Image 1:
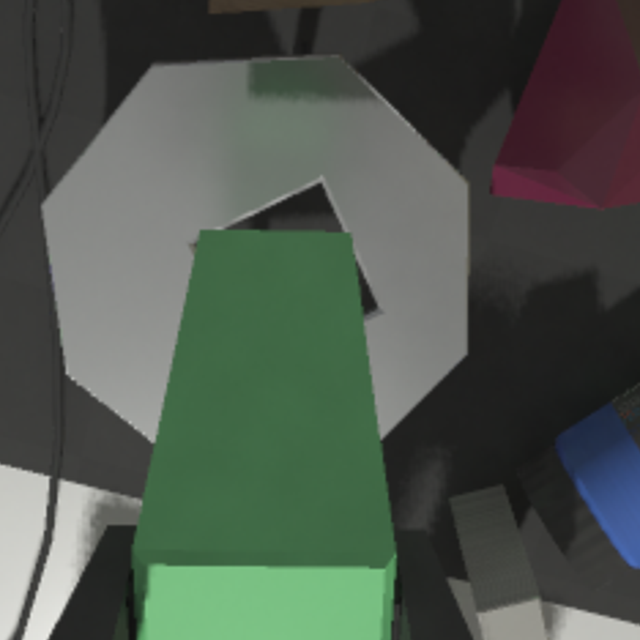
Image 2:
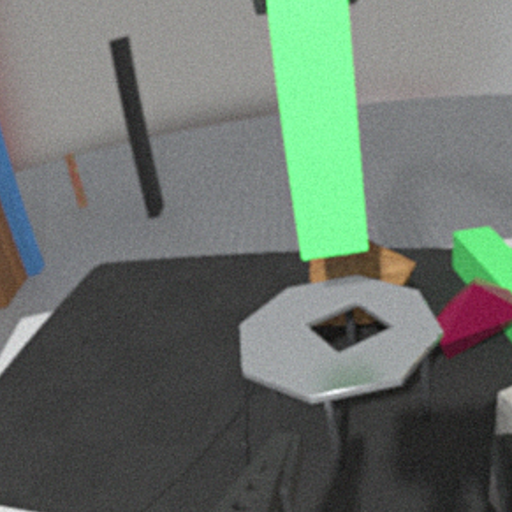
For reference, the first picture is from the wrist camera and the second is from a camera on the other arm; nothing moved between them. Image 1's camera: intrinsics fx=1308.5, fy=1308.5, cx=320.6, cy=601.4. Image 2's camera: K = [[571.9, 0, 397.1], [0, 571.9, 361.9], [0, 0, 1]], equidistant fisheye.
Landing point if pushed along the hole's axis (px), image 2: (341, 316)
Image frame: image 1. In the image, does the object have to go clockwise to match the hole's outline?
No.
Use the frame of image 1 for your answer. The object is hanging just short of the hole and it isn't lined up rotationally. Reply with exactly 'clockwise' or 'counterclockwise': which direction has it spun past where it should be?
clockwise
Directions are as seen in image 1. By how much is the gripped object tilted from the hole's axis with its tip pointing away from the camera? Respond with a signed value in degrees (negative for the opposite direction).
-1
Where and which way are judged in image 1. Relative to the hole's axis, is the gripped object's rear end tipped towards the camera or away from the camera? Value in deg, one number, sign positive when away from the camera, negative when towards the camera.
1
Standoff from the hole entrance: 0.040 m
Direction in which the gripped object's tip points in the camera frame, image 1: [-0.02, -0.52, 0.85]
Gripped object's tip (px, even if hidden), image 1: (275, 302)
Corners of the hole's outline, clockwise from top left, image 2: (304, 322), (357, 299), (394, 325), (338, 351)
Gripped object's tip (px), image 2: (332, 242)
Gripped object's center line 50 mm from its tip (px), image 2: (319, 136)
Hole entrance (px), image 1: (287, 277)
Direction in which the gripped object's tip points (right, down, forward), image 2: [0.05, 0.77, 0.63]
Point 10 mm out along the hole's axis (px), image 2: (346, 306)
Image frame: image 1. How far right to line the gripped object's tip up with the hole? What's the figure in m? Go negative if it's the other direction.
0.002
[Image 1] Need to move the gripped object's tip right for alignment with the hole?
Yes
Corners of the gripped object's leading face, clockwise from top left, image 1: (206, 233), (344, 236), (339, 366), (209, 364)
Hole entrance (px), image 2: (348, 323)
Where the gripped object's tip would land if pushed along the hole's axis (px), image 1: (276, 246)
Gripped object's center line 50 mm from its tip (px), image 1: (272, 404)
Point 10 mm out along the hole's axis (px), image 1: (287, 291)
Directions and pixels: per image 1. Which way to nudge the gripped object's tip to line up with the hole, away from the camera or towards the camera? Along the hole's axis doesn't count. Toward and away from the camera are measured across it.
Away
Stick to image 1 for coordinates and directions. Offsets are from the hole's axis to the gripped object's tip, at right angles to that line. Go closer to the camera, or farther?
Farther.
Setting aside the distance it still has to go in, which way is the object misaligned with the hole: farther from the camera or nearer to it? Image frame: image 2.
Farther
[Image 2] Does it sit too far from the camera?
Yes.
